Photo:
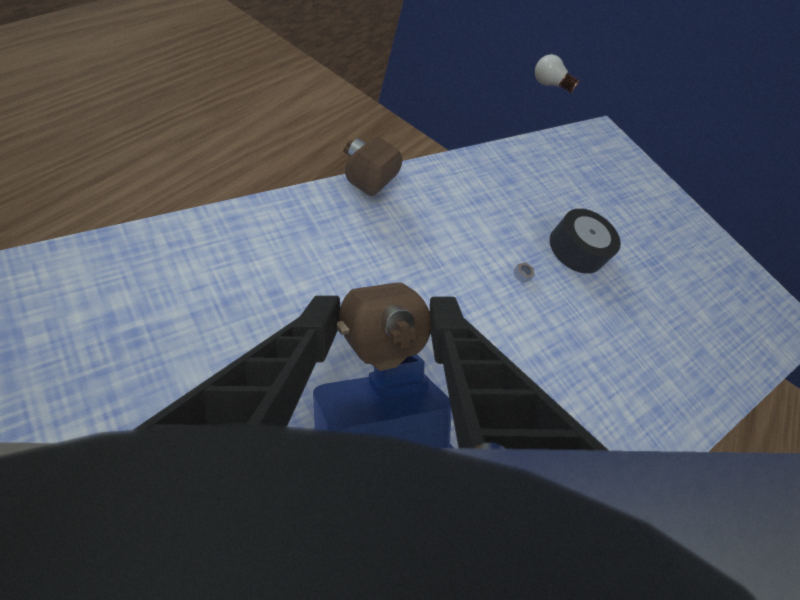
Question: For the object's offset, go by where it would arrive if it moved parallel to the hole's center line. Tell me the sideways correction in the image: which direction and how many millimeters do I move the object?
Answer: Right, 4.6 mm
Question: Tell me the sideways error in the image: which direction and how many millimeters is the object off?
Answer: Left, 4.6 mm
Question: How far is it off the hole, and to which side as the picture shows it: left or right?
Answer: 4.6 mm to the left
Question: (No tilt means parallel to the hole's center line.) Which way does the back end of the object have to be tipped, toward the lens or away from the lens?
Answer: Away from the lens
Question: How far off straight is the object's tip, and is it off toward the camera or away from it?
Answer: 3°, away from the camera
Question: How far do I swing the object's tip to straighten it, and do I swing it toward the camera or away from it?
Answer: 3°, toward the camera
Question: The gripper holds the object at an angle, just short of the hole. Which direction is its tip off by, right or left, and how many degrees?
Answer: Right, 2 degrees
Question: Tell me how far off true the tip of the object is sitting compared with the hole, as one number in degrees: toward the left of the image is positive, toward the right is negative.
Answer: -2°
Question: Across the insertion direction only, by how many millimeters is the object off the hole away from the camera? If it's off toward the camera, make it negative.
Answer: -11.9 mm
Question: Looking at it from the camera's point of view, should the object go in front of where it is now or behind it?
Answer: behind
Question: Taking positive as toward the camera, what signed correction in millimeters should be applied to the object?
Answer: -11.9 mm
